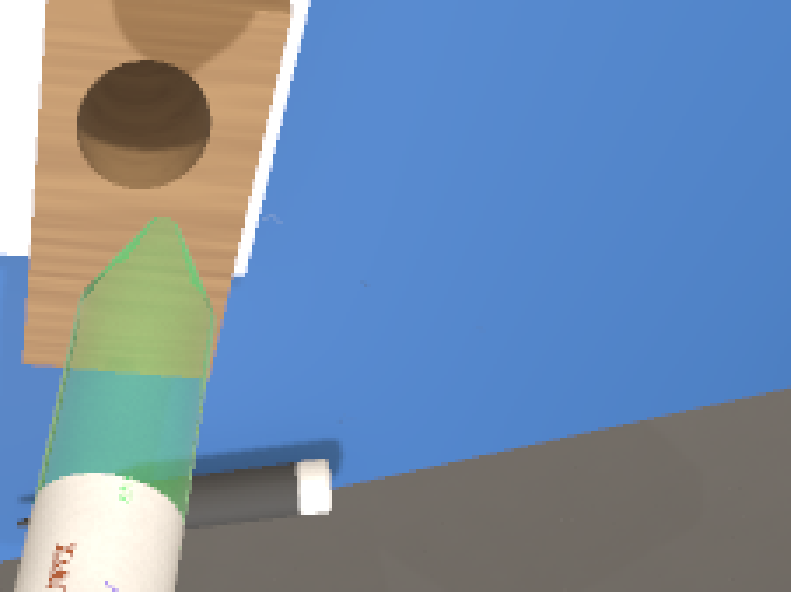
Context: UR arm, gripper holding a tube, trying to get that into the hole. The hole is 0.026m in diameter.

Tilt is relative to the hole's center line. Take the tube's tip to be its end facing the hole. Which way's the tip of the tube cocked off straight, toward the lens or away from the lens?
Toward

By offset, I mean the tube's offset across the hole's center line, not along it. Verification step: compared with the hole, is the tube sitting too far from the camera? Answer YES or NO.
YES

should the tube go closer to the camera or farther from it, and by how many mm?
closer to the camera, 4.9 mm

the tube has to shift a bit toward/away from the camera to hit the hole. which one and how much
toward, 4.9 mm

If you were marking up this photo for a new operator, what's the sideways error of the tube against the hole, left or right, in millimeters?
Right, 3.3 mm

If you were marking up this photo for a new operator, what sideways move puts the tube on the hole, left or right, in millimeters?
Left, 3.3 mm

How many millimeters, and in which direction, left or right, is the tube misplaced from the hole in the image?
3.3 mm, right

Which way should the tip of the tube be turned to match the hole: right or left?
Left

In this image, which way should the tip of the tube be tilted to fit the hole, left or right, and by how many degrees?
Left, 9 degrees

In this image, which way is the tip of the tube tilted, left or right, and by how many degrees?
Right, 9 degrees
